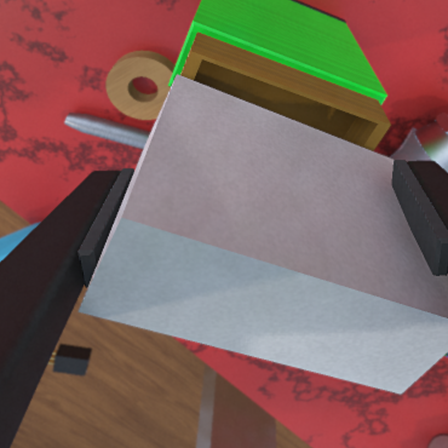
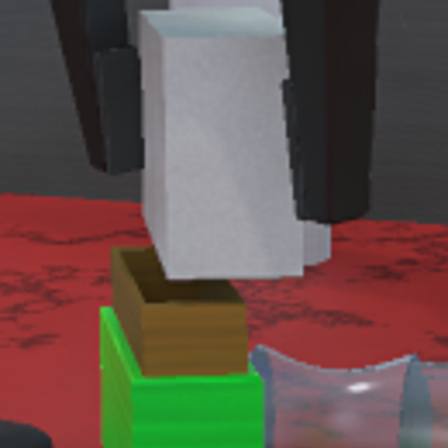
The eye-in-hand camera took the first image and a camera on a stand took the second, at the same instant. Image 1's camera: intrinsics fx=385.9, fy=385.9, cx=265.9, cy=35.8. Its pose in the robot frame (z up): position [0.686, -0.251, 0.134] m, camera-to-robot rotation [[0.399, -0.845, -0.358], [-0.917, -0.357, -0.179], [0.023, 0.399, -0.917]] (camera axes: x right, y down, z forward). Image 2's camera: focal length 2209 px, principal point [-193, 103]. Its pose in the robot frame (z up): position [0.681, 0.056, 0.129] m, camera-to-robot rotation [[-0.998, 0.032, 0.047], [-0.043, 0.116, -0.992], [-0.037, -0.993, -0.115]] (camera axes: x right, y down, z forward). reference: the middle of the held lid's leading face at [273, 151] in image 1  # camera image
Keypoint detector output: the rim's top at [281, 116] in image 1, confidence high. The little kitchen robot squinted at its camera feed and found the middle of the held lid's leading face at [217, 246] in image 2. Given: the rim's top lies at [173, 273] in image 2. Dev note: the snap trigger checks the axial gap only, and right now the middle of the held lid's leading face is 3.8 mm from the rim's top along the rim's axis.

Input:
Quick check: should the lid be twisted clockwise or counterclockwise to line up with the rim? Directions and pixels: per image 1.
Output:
counterclockwise
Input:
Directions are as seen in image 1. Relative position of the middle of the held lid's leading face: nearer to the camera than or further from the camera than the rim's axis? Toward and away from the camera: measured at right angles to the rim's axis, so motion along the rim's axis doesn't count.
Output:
further
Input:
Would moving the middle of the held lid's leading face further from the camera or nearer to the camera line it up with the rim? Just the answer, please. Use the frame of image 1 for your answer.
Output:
nearer
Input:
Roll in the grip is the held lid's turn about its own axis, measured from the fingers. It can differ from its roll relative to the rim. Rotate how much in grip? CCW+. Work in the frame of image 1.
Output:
+27.0°
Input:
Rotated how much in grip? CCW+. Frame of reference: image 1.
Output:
-27.0°
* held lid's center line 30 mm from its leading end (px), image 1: [281, 289]
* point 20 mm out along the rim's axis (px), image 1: [288, 184]
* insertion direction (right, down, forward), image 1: [-0.02, -0.40, 0.92]
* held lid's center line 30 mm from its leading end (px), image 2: [214, 48]
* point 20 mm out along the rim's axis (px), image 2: [171, 142]
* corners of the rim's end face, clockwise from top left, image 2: [110, 246], [201, 244], [246, 304], [141, 307]
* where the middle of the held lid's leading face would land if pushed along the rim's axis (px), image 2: [217, 271]
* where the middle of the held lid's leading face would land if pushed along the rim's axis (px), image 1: [272, 140]
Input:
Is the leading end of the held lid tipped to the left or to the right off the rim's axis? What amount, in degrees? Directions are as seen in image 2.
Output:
0.0°
